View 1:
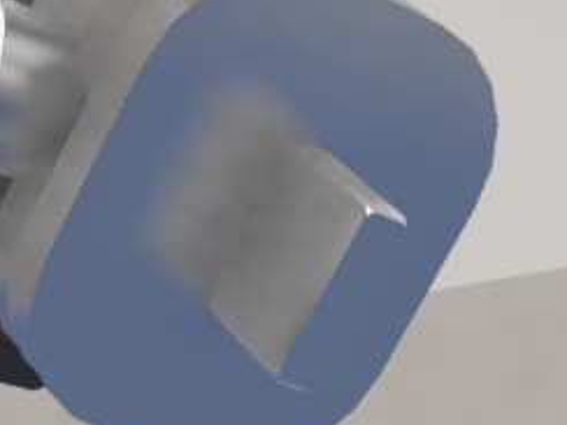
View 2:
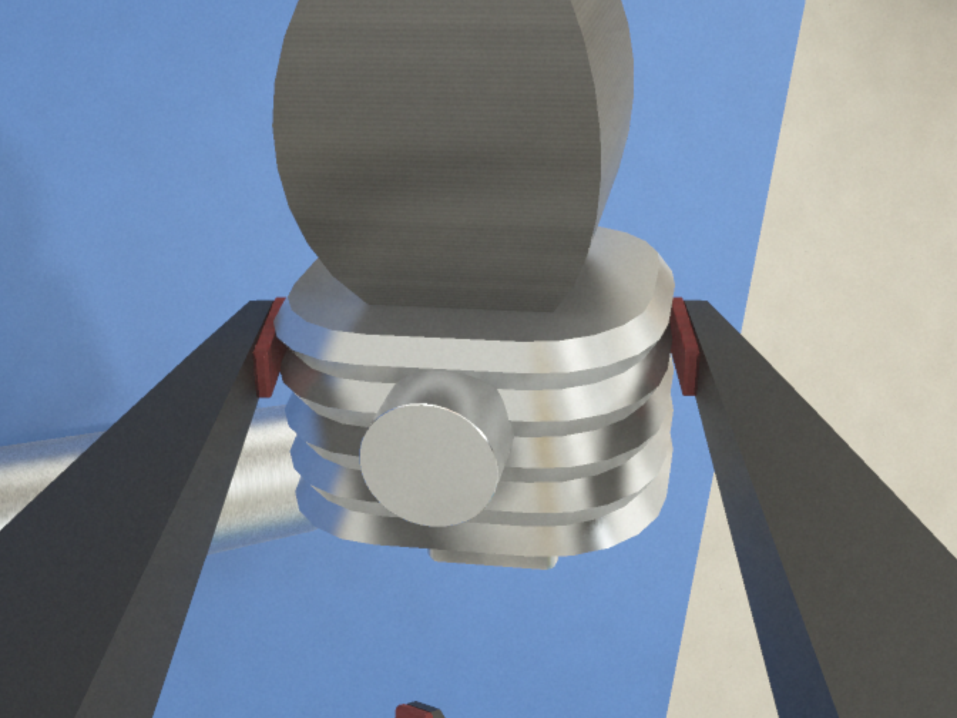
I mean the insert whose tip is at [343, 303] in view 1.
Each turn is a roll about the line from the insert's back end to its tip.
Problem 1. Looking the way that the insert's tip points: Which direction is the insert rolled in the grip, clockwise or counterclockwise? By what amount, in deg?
clockwise, 11 degrees

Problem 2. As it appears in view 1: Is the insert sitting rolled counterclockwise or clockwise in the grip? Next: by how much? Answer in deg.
counterclockwise, 11 degrees

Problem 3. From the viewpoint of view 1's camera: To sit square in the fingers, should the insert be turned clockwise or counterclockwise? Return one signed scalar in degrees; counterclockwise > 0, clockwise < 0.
-11
